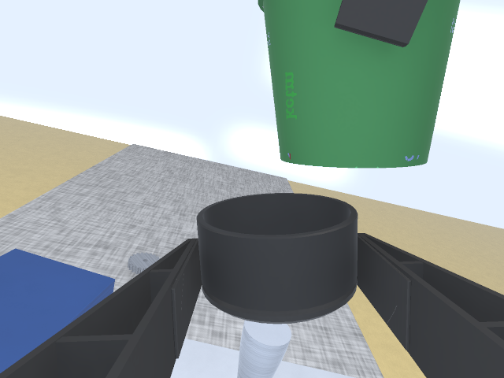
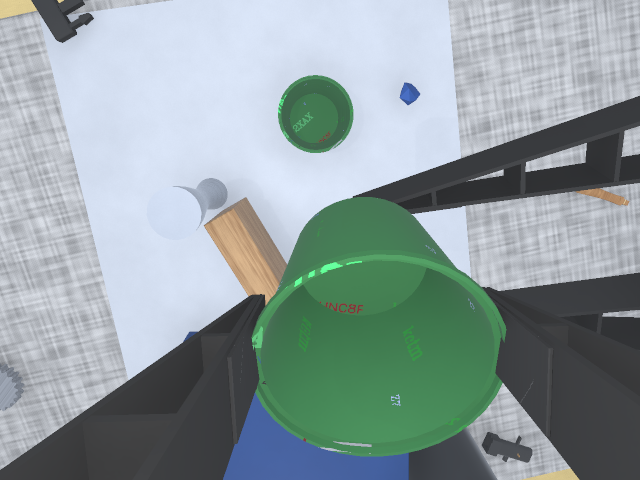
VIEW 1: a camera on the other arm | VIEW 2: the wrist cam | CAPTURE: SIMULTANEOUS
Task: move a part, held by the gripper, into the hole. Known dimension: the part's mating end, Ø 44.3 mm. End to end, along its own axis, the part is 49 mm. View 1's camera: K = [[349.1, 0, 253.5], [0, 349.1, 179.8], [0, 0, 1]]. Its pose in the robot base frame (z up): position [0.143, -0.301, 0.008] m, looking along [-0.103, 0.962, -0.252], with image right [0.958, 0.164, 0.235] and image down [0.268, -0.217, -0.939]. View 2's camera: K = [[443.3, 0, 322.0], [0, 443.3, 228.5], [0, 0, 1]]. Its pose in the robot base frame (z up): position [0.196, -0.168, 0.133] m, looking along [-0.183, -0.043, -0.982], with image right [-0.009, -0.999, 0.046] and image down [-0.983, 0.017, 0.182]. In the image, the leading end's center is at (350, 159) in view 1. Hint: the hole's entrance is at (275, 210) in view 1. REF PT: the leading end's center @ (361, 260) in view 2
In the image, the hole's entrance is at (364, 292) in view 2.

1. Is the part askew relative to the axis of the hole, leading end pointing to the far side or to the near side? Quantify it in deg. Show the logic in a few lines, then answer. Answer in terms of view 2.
If it were straight, the part would be seen about 32° from end-on
It's seen about 30° from end-on
Its rear end leans 32 - 30 = 2° to the near side, so its leading end points to the far side
So: far side, 2°

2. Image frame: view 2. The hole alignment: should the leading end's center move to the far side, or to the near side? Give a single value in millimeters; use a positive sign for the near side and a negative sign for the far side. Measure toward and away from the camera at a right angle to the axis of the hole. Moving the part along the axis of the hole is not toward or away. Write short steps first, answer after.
View 2: leading end at (361, 260), hole at (364, 292)
View 1: leading end at (350, 159), hole at (275, 210)
Let g be the gap along the axis, d the offset away from view 2's camera, and s the offset to the right in view 2
s ≈ 1.1 mm
In view 2 it looks -10.3 mm out along the axis: 0.59 g + 0.81 d = -10.3
In view 1 it looks 15.5 mm out along the axis: 0.96 g - 0.02 d - 0.27 s = 15.5
Solving: g = 15.9 mm, d = -24.3 mm
So: -24.3

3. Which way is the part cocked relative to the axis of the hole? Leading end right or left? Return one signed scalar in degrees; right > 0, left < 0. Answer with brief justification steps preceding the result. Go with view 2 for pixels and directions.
Leading end at (361, 260)
30 mm back along its center line: (370, 316)
If it were straight, that would be at (372, 319)
The difference has a component of 2.2 px left
At about 3.78 px/mm, that's 2.2 / 3.78 = 0.6 mm
Its rear end leans asin(0.6 / 30) = 1° that way, so its leading end points right
So: 1

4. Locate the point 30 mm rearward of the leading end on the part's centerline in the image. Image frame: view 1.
(353, 61)

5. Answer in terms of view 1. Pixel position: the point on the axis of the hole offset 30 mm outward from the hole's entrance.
(272, 117)

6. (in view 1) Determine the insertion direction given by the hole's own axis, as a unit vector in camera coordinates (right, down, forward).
[0.05, 0.98, 0.18]

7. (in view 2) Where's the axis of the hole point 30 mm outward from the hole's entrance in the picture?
(374, 346)

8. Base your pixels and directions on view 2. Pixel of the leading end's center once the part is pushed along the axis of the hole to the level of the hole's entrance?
(357, 237)

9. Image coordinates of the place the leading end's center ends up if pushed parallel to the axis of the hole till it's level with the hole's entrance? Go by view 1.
(349, 207)
